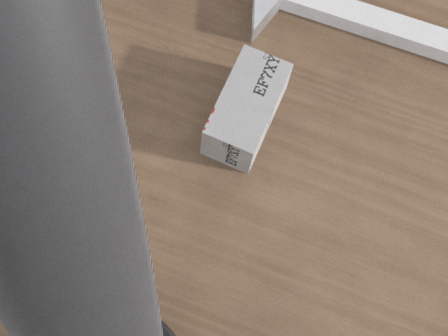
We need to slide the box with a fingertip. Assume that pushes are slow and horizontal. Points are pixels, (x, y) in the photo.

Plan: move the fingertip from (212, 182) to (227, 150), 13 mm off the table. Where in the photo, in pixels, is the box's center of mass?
(246, 109)

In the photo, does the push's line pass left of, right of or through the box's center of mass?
Through it

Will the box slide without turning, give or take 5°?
Yes.
